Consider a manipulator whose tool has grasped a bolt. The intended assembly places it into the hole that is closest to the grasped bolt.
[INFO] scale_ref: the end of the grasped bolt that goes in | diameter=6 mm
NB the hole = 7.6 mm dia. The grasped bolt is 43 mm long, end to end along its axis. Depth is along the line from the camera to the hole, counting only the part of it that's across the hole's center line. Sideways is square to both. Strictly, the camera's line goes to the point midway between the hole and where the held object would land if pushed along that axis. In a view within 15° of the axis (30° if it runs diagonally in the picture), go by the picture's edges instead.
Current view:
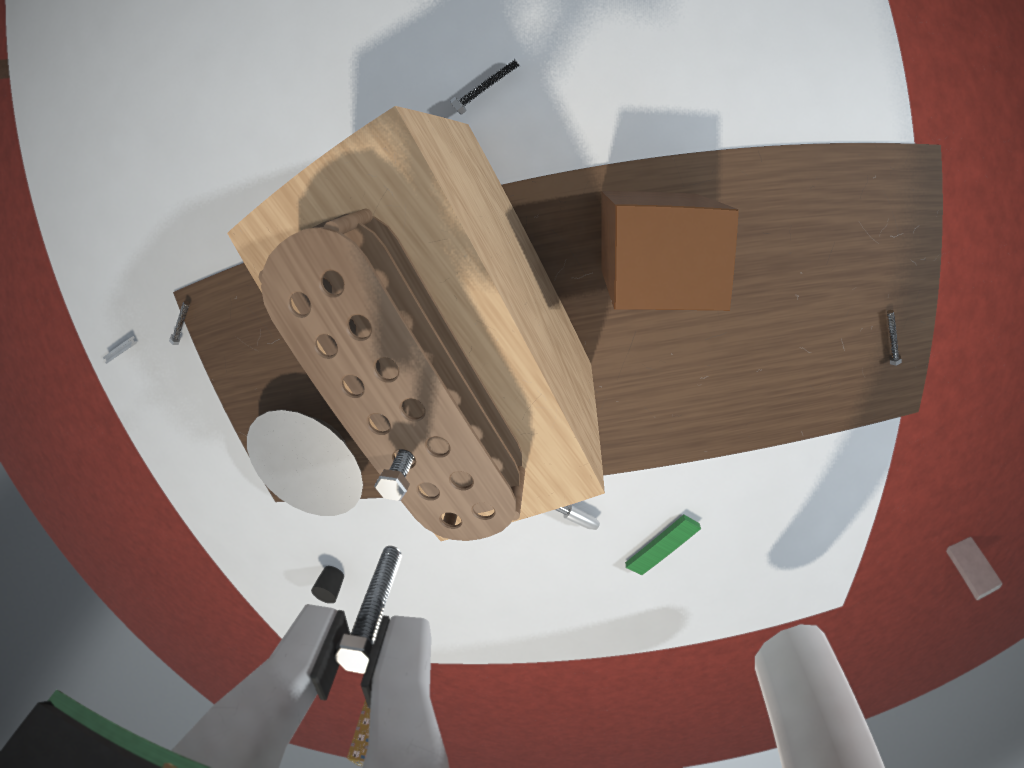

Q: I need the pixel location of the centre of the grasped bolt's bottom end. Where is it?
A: (392,552)

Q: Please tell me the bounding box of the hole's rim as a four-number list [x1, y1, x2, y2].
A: [417, 483, 438, 499]

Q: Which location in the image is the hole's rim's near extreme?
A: (430,484)

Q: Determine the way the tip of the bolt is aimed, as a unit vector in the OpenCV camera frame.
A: [0.01, -0.27, 0.96]

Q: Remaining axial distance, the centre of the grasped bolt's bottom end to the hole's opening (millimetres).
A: 31 mm

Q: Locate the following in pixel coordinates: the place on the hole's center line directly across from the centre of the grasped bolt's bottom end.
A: (403,558)

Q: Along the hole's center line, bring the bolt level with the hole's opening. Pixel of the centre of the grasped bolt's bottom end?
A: (418,485)

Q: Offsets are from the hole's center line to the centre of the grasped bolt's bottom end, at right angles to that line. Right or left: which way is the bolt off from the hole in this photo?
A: It's off to the left.

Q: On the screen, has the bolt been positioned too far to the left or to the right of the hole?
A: It has been positioned too far to the left.

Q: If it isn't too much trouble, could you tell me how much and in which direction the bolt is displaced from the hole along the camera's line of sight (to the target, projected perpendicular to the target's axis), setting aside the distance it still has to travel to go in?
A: 1 mm toward the camera

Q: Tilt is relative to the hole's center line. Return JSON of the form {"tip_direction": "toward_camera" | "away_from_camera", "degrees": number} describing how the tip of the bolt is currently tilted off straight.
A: {"tip_direction": "away_from_camera", "degrees": 12.5}

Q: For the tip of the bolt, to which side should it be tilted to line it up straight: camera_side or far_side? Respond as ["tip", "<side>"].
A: ["tip", "camera_side"]
